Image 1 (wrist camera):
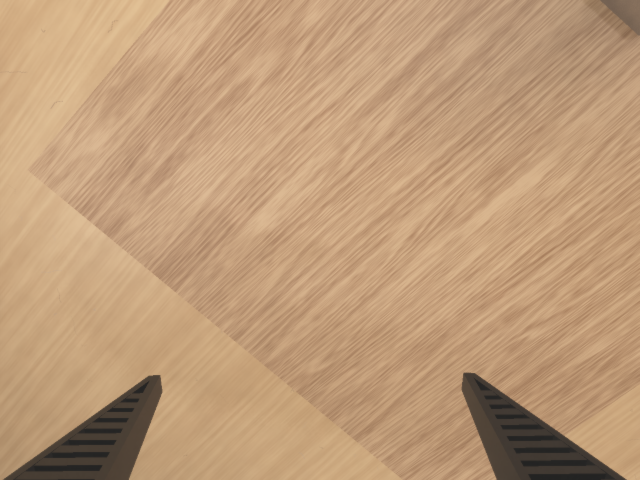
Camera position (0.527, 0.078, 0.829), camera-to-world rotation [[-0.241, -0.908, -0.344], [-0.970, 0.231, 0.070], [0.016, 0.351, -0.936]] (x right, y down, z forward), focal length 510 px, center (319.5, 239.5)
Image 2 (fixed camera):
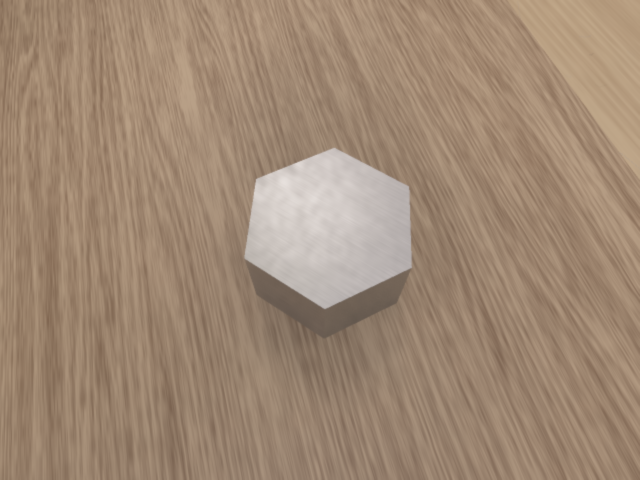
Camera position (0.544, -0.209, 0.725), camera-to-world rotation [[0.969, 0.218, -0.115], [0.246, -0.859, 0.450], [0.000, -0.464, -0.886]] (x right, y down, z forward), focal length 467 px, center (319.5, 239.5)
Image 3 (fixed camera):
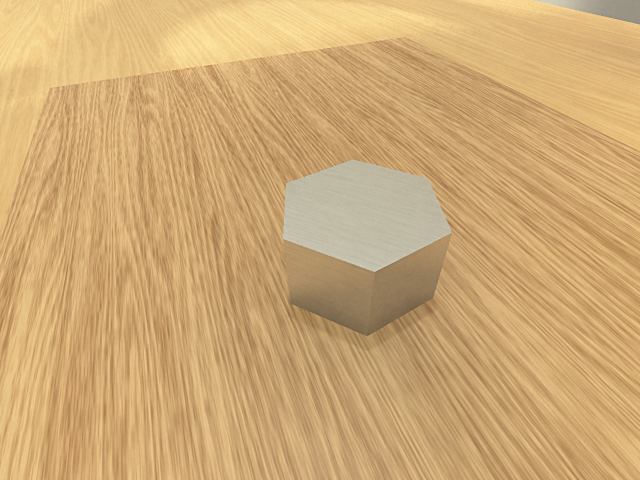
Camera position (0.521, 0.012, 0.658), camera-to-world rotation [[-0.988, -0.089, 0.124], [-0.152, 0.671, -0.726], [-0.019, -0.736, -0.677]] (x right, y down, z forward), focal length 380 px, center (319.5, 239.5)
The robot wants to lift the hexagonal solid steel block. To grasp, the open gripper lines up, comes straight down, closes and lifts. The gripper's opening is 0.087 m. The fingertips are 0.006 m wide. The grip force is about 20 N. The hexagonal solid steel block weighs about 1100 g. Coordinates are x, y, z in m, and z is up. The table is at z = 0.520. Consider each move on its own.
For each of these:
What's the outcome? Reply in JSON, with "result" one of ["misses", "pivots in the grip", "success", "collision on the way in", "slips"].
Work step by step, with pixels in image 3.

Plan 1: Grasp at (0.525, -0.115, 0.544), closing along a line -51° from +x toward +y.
Open fingertips: (312, 187) and (425, 301)
Their height above the table: 0.024 m
Way in: clear.
The fingers overlap it by 0.016 m from their tips.
Width at the pads: 0.065 m
Once gripped, the pads press on it head-on.
Weight: about 1100 g
Center of mass: (359, 240), 0.001 m horizontally from the middle of where it's gripped
The pads can hold that.
Answer: {"result": "success"}

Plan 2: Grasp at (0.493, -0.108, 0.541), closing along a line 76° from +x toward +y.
Open fingertips: (410, 338) and (449, 200)
Their height above the table: 0.021 m
Way in: clear.
The fingers overlap it by 0.018 m from their tips.
They meet a corner or a slope.
That's too steep for friction to hold.
Answer: {"result": "slips"}

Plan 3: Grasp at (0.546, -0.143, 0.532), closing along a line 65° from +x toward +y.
Open fingertips: (271, 264) and (363, 175)
Their height above the table: 0.012 m
Way in: clear.
The fingers overlap it by 0.028 m from their tips.
They meet a corner or a slope.
That's too steep for friction to hold.
Answer: {"result": "slips"}

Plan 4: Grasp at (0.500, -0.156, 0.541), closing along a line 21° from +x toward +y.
Open fingertips: (332, 203) and (489, 181)
Their height above the table: 0.021 m
Way in: a finger hits the hexagonal solid steel block at (334, 175).
Answer: {"result": "collision on the way in"}

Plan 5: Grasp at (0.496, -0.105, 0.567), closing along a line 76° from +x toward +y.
Open fingertips: (411, 299) and (454, 159)
Their height above the table: 0.047 m
Way in: clear.
Between the pads: nothing. They close 0.007 m short of it.
Answer: {"result": "misses"}
